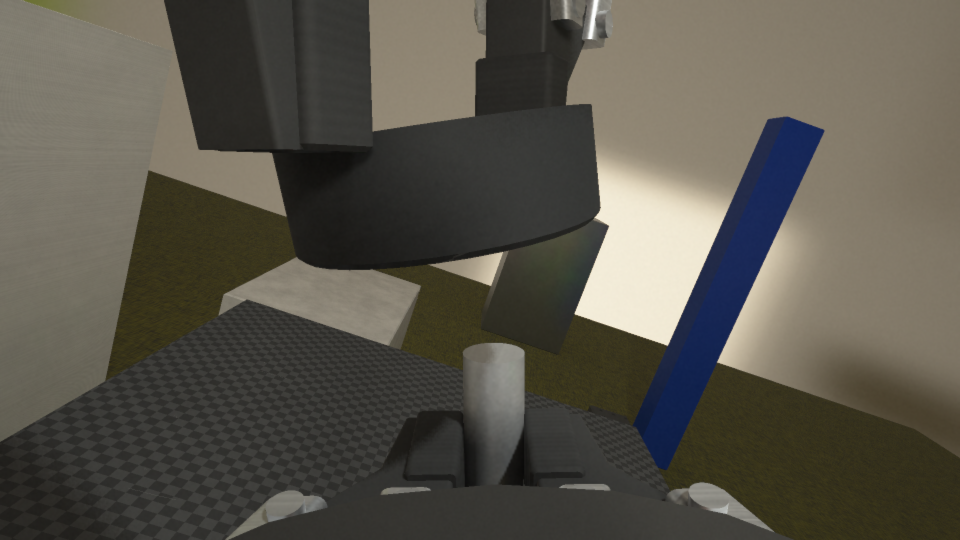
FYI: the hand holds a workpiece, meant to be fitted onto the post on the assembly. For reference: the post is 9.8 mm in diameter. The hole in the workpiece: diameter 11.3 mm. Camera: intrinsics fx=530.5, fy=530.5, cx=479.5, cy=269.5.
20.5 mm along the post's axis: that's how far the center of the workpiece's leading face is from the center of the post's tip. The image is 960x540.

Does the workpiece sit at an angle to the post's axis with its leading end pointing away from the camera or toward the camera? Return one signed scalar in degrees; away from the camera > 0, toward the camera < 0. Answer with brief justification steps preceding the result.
Leading end at (450,230)
10 mm back along its center line: (438,154)
If it were straight, that would be at (448,154)
The difference has a component of 0.3 px toward the camera
At about 0.48 px/mm, that's 0.3 / 0.48 = 0.6 mm
Its back end leans asin(0.6 / 10) = 3° that way, so its leading end points away from the camera
Answer: 3
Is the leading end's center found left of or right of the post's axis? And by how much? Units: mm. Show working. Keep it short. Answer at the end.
Leading end at (450,230), post at (493,352)
Gap along the axis ≈ 20.5 mm
Pushed straight on, it lands at (452,376)
Its miss has a component of 41.0 px left
Scale that way ≈ 6.7 px/mm
Offset = 41.0 / 6.7 = 6.1 mm
Answer: left, 6.1 mm
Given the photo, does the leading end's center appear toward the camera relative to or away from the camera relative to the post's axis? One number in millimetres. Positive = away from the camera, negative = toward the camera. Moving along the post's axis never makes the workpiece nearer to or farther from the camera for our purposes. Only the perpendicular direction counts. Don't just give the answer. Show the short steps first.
Leading end at (450,230), post at (493,352)
Gap along the axis ≈ 20.5 mm
Pushed straight on, it lands at (452,376)
Its miss has a component of 23.1 px toward the camera
Scale that way ≈ 2.39 px/mm
Offset = 23.1 / 2.39 = 9.7 mm
Answer: -9.7
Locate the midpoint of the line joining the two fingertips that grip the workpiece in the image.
(439,156)
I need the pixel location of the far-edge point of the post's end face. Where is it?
(492,342)
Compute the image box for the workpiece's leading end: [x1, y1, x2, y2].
[298, 203, 600, 272]
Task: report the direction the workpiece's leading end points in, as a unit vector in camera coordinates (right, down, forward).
[0.14, 0.96, 0.24]
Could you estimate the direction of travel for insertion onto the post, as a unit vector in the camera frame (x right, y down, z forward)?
[0.01, 0.98, 0.18]
